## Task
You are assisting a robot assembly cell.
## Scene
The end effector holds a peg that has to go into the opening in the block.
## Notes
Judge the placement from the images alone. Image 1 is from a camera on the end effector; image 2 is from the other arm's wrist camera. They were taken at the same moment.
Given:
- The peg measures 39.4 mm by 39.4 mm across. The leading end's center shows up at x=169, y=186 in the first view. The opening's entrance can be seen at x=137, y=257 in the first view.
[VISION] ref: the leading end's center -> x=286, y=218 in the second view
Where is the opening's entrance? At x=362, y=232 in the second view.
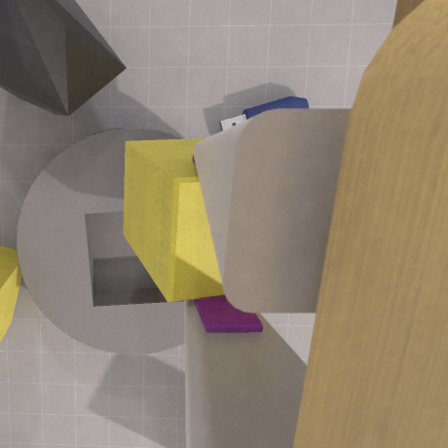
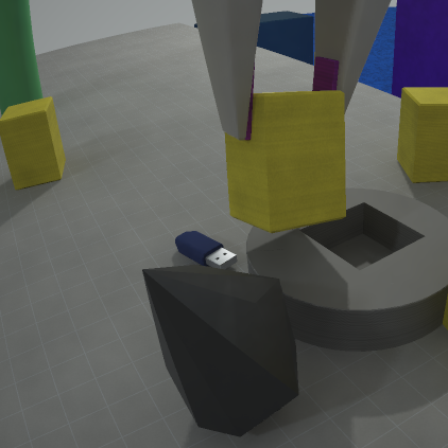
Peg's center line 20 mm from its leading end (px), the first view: x=187, y=200
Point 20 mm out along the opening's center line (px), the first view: x=138, y=271
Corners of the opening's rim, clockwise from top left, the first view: x=84, y=214, x=183, y=206, x=188, y=300, x=93, y=306
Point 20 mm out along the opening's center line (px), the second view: x=363, y=197
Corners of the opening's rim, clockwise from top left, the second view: x=299, y=230, x=364, y=202, x=425, y=236, x=359, y=270
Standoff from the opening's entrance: 15 mm
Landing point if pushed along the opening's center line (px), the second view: x=287, y=244
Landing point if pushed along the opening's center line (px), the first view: x=166, y=181
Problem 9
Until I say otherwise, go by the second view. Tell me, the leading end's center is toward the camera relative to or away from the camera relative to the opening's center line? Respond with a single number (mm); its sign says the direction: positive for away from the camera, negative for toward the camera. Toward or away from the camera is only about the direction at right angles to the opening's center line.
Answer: -10
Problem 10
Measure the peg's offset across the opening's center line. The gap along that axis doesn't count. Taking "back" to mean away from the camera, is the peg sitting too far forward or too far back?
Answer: too far forward
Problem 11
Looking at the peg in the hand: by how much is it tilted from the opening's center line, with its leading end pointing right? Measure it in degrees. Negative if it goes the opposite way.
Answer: 1
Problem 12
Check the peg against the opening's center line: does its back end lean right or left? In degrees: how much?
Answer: Left, 1°
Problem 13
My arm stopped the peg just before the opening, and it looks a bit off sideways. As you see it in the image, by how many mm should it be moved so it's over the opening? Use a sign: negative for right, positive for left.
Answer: -36 mm
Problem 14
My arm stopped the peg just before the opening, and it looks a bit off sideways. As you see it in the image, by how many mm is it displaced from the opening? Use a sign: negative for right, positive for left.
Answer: +36 mm
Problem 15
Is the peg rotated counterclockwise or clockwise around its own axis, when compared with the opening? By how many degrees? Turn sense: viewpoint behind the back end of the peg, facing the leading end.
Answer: Clockwise, 4°
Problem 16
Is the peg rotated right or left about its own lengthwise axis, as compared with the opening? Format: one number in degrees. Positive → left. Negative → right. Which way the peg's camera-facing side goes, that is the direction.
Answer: 4
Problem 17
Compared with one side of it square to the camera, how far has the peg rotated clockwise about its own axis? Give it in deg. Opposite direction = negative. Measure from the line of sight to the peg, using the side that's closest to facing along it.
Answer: -30
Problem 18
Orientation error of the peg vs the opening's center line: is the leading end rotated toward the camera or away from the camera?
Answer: Toward
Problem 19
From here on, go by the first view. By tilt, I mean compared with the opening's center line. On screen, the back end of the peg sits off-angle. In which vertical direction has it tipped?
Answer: Down
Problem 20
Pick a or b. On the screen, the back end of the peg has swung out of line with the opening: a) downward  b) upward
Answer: a
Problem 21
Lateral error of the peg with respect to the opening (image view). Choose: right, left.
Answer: Right
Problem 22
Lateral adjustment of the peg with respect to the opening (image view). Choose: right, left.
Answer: Left
